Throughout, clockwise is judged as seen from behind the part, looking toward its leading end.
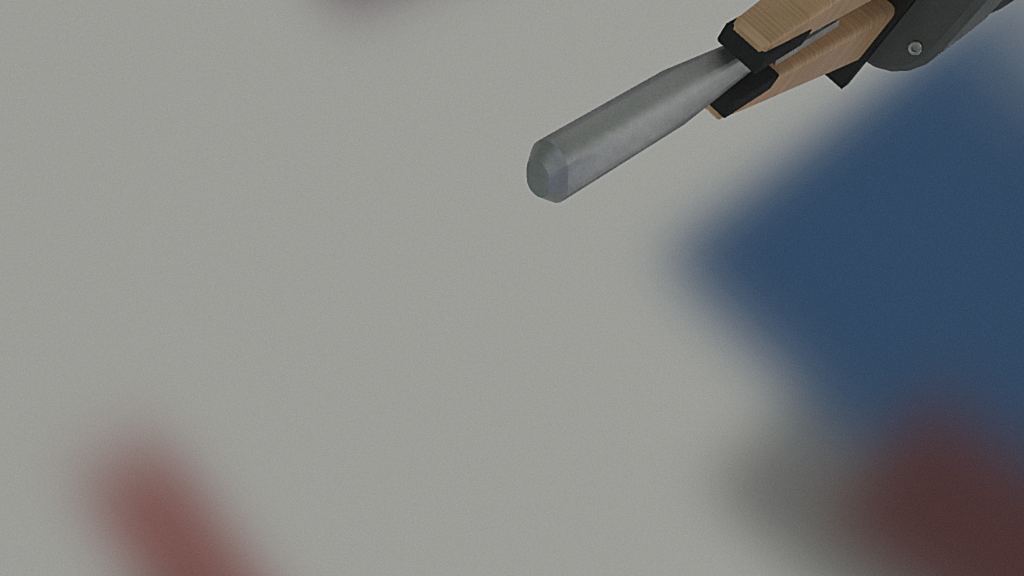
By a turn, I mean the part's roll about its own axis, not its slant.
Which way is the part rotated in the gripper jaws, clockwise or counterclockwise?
clockwise
